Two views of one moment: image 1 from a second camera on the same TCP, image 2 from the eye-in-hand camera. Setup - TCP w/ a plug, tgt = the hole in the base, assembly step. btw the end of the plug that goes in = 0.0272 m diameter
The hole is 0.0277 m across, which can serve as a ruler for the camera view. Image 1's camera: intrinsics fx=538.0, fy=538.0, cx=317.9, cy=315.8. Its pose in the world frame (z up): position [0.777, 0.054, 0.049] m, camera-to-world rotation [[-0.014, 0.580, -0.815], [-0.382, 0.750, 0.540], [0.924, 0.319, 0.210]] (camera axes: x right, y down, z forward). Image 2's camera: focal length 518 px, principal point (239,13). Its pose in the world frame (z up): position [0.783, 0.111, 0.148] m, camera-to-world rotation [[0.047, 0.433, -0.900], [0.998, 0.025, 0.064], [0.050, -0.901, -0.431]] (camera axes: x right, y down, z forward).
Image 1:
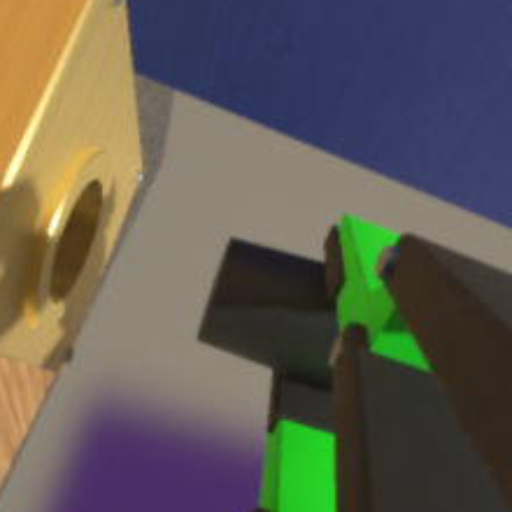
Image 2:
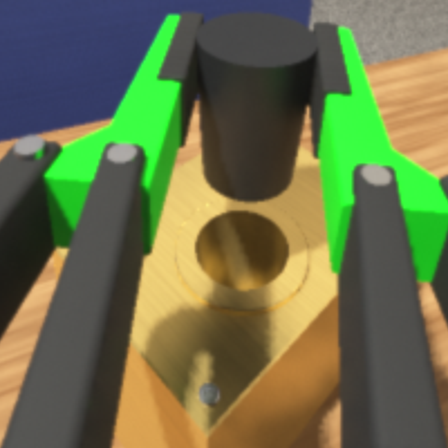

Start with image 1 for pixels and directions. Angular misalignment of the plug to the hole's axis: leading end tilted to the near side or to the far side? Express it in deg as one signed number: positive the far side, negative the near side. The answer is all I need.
-2

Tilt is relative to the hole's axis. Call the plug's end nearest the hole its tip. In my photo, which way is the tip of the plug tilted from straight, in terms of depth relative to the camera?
Toward the camera

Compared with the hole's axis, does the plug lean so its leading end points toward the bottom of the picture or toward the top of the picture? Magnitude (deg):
Down, 1 degree

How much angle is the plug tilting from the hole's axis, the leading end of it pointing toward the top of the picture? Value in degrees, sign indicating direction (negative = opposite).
-1

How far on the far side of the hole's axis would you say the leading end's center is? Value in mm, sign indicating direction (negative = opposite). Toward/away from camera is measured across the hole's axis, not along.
0

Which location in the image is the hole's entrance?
(77,241)

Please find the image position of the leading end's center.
(213,288)

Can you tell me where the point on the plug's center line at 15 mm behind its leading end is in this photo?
(276,309)

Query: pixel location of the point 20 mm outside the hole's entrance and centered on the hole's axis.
(170,273)

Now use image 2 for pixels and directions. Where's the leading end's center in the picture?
(247,169)

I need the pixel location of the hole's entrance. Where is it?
(242,246)

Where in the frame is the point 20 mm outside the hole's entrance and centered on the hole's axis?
(245,195)

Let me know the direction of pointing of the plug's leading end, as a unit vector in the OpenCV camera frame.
[-0.05, 0.91, 0.40]

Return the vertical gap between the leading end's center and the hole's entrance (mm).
30 mm

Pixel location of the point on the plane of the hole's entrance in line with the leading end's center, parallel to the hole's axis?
(242,247)

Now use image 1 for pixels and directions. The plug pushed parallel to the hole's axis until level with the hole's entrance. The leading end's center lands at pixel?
(77,242)

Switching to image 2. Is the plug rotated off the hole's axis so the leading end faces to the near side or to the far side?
Near side

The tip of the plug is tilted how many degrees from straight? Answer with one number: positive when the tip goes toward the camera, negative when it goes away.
+2°
